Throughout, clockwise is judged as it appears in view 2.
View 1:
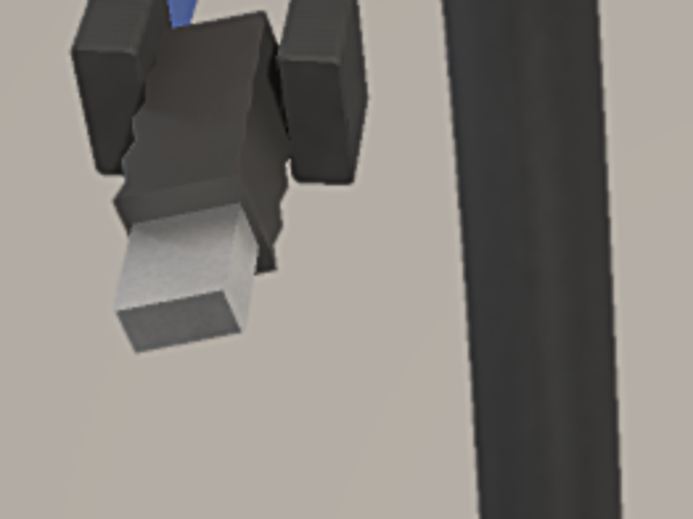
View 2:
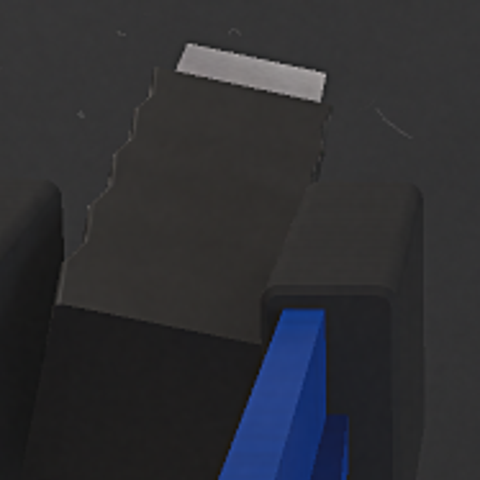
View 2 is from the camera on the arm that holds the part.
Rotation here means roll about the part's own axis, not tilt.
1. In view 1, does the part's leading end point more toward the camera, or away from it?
Toward
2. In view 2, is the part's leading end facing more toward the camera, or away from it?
Away
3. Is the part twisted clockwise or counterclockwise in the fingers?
Clockwise
